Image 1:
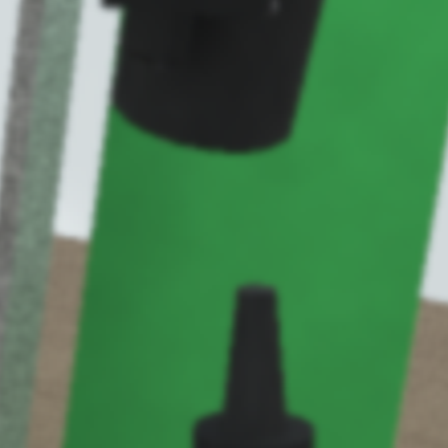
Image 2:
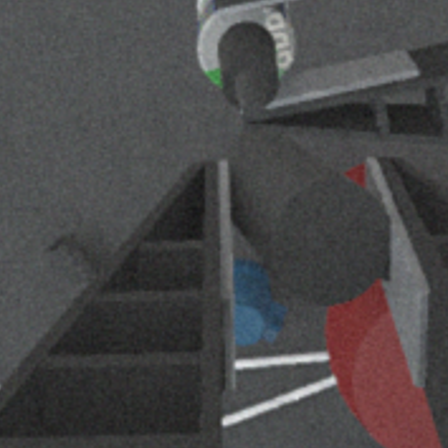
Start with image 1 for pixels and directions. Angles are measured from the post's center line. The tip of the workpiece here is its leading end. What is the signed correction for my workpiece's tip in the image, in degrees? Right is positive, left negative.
11.1°

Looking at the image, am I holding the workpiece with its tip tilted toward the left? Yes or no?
Yes

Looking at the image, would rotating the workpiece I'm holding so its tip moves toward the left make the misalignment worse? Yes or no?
Yes

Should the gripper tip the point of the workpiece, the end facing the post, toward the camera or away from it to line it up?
Toward the camera

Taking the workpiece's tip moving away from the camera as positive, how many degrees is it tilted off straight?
14.4°

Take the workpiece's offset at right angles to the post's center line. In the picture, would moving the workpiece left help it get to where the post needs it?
No

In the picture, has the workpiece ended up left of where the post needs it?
Yes

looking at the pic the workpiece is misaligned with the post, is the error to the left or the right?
to the left
